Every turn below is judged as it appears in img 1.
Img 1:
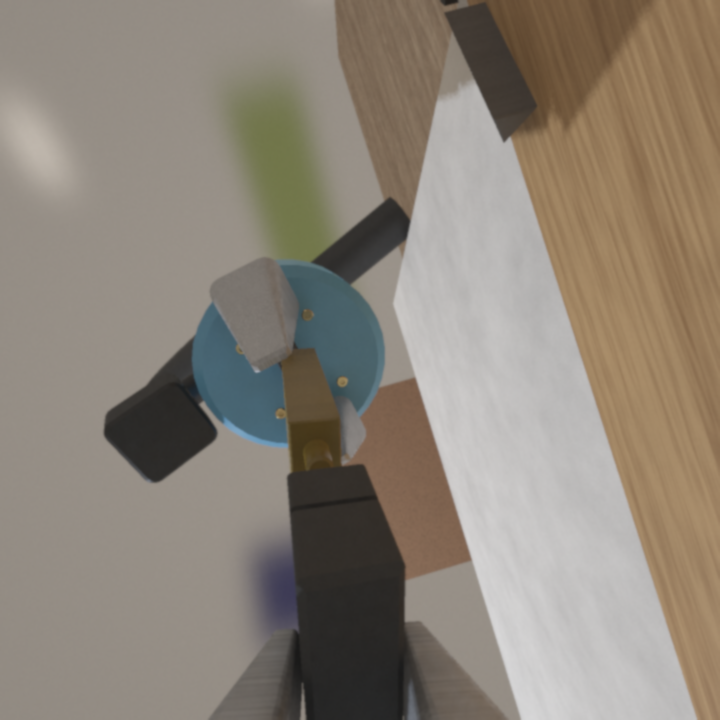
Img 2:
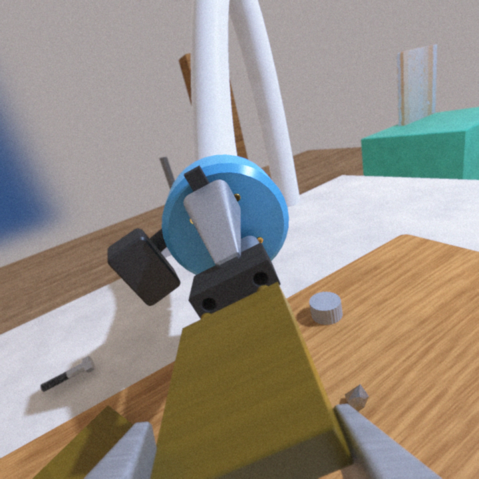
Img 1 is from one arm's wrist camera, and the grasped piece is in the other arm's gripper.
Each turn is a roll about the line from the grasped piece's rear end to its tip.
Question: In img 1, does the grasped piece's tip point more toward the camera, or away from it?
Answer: Toward

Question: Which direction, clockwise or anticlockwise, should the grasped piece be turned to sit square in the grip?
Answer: Anticlockwise

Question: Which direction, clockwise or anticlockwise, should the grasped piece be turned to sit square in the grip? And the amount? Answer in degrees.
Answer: 24° anticlockwise
